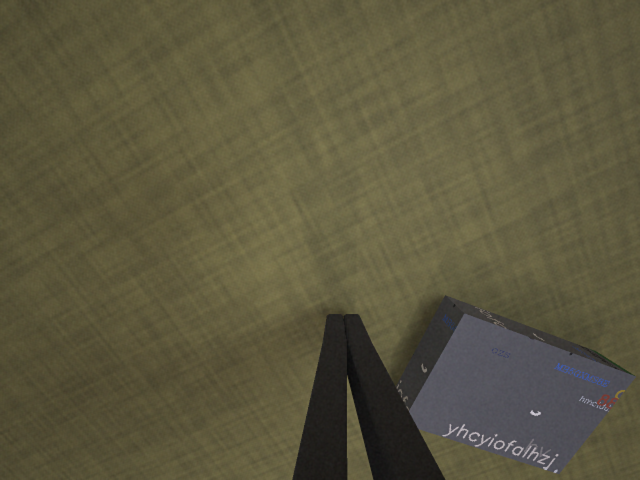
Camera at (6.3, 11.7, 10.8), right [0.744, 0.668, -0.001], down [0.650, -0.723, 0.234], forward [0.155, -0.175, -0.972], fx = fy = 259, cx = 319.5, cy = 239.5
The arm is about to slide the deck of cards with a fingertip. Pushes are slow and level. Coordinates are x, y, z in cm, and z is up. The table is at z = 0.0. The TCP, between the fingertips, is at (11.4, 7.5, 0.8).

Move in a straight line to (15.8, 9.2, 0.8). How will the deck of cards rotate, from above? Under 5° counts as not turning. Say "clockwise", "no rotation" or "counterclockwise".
no rotation
